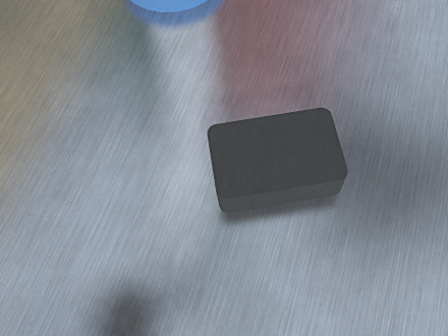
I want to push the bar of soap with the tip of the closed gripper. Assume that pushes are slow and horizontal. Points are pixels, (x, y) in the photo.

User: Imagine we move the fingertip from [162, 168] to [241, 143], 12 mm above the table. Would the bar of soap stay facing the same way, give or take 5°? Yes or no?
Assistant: No
